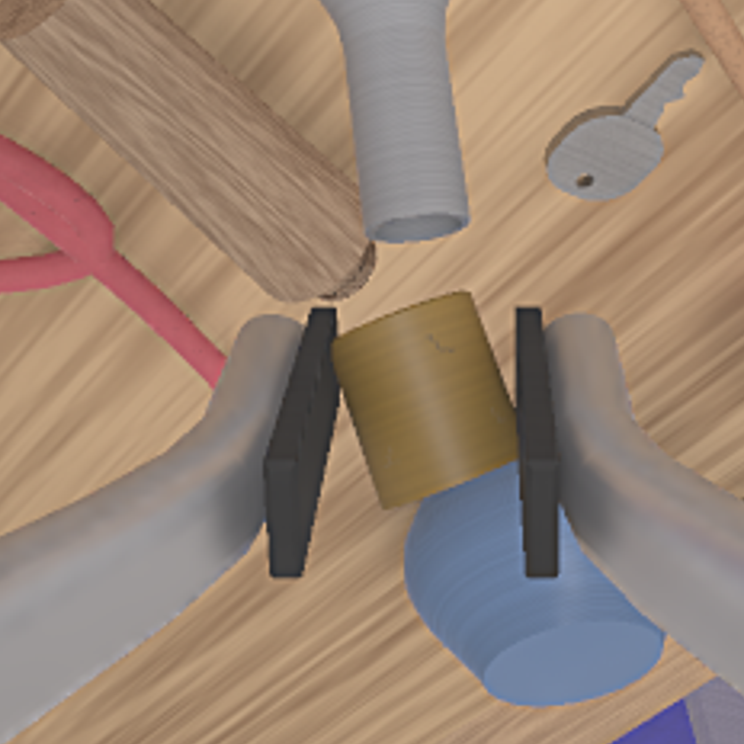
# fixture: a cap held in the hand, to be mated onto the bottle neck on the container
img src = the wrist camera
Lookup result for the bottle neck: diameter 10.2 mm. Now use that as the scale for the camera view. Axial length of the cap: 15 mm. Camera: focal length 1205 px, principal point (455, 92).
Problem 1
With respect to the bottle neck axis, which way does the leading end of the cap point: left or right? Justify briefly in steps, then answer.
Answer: Leading end at (398, 317)
10 mm back along its center line: (436, 424)
If it were straight, that would be at (411, 430)
The difference has a component of 25.6 px right
At about 11.41 px/mm, that's 25.6 / 11.41 = 2.2 mm
Its back end leans asin(2.2 / 10) = 13° that way, so its leading end points left
=> left
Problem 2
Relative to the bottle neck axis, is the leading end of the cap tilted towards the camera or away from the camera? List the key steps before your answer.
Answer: If it were straight, the cap would be seen about 79° from end-on
It's seen about 85° from end-on
Its back end leans 85 - 79 = 6° away from the camera, so its leading end points towards the camera
=> towards
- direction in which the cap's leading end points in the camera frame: [-0.35, -0.91, 0.24]
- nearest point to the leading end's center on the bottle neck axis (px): (428, 315)
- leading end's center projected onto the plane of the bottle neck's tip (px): (387, 229)
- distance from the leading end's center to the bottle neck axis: 3.0 mm
